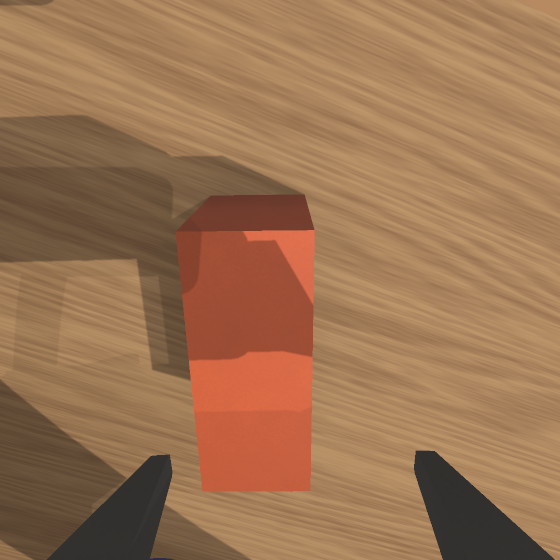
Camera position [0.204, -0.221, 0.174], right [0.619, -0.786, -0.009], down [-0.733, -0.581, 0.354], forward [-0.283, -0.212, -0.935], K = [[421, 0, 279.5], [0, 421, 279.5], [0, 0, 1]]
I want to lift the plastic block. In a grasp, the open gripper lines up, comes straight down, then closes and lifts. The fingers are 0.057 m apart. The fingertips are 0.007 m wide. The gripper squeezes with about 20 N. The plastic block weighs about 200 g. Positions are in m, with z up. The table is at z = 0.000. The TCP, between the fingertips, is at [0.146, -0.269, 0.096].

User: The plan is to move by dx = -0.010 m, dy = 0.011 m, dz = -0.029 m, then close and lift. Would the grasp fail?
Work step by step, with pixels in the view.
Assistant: Open fingertips: [145, 392] and [336, 388]
Their height above the table: 0.068 m
Way in: clear.
Between the pads: nothing. They close 0.008 m short of it.
Answer: Yes.
